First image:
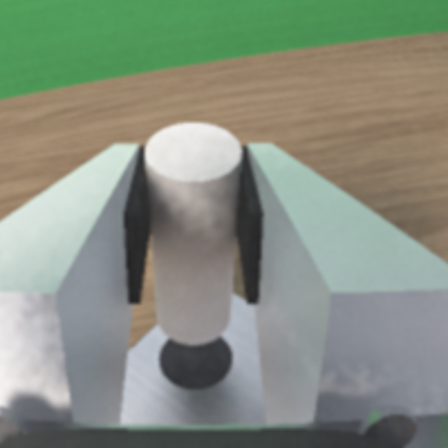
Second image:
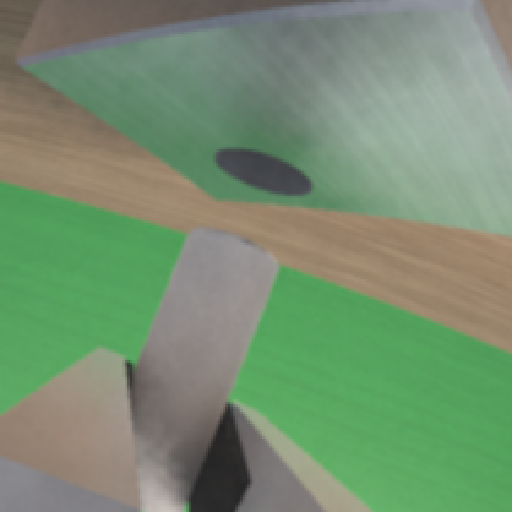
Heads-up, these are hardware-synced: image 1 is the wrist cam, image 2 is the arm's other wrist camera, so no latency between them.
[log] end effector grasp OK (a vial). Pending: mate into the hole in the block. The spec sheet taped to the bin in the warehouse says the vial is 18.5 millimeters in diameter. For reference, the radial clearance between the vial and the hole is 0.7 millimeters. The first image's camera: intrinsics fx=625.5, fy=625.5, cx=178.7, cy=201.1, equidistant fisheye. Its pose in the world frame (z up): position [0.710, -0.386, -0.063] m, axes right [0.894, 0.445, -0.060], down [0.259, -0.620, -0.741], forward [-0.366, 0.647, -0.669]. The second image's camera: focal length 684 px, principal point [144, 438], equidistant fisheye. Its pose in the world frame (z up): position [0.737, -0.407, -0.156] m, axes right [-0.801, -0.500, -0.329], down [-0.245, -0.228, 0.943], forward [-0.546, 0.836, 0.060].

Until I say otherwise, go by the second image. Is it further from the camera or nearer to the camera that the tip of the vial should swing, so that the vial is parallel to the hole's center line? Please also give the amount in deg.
0°
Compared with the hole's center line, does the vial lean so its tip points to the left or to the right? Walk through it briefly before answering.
Tip at [235, 247]
30 mm back along its center line: [177, 392]
If it were straight, that would be at [184, 394]
The difference has a component of 6.8 px to the left
At about 5.33 px/mm, that's 6.8 / 5.33 = 1.3 mm
Its back end leans asin(1.3 / 30) = 2° that way, so its tip points to the right
So: Right
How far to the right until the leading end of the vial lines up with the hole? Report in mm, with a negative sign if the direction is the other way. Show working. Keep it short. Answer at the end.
Tip at [235, 247], hole at [263, 172]
Gap along the axis ≈ 15.5 mm
Pushed straight in, it lands at [259, 175]
Its miss has a component of 2.3 px to the left
Scale that way ≈ 5.17 px/mm
Offset = 2.3 / 5.17 = 0.4 mm
So: 0.4
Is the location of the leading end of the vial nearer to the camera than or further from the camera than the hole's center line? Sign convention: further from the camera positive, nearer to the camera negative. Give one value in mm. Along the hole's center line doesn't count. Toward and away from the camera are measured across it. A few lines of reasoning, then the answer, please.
The second image: tip at [235, 247], hole at [263, 172]
The first image: tip at [193, 316], hole at [195, 358]
Let g be the gap along the axis, d the offset away from the second image's camera, and s the offset to the right in the second image
s ≈ -0.4 mm
In the second image it looks 15.3 mm out along the axis: 0.93 g + 0.36 d = 15.3
In the first image it looks 10.4 mm out along the axis: 0.55 g + 0.83 d - 0.09 s = 10.4
Solving: g = 15.6 mm, d = 2.1 mm
So: 2.1
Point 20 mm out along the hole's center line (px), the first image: [192, 312]
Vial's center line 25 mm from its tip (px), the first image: [193, 247]
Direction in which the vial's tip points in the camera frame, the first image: [0.02, 0.74, 0.67]
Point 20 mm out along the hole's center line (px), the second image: [231, 266]
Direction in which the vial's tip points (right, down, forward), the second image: [0.37, -0.93, -0.06]
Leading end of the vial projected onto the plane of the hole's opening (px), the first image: [195, 351]
